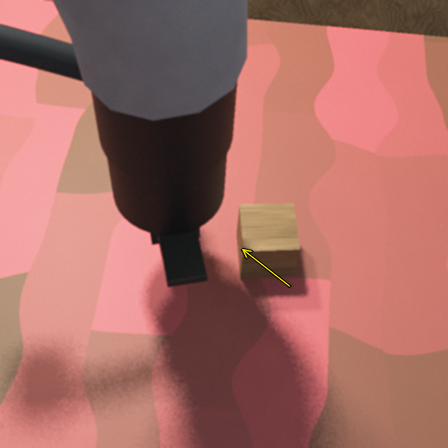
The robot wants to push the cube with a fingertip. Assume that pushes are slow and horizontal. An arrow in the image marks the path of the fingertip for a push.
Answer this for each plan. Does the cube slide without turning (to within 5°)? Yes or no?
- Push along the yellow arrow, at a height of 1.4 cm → No
